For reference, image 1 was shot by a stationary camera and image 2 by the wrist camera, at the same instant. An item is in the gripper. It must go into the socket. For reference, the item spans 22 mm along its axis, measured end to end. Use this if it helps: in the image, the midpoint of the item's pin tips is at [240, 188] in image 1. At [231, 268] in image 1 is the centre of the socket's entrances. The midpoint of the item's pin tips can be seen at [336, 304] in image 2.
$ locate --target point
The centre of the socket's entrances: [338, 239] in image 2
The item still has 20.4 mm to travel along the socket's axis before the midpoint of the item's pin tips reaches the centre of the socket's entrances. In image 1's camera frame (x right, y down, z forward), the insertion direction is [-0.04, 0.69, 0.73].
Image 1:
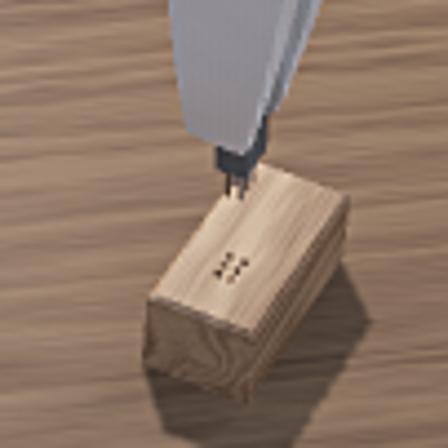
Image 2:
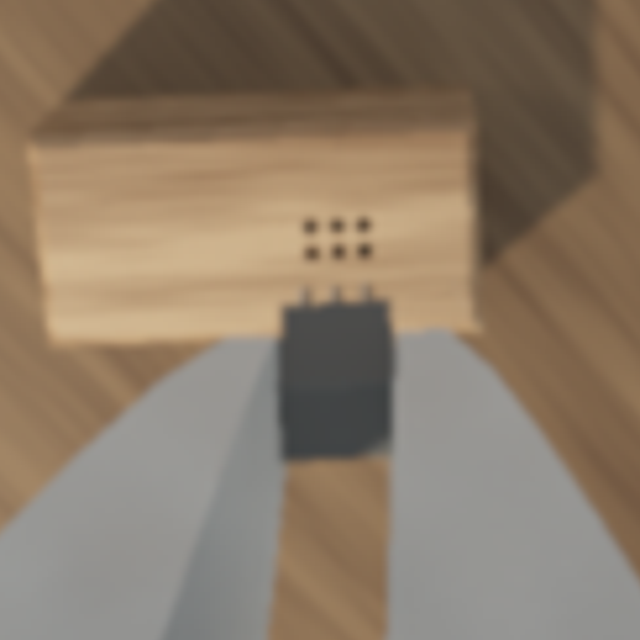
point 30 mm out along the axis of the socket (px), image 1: [244, 144]
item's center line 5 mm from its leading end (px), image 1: [240, 167]
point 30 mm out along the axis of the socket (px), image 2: [324, 348]
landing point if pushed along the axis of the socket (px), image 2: [344, 235]
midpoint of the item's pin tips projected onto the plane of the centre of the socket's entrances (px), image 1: [231, 270]
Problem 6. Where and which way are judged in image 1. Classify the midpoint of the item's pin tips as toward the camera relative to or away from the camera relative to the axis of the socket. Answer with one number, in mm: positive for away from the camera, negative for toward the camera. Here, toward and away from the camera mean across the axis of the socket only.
-0.7
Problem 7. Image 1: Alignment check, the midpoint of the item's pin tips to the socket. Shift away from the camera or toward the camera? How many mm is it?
away, 0.7 mm
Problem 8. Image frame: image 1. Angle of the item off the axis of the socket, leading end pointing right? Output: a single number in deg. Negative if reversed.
4
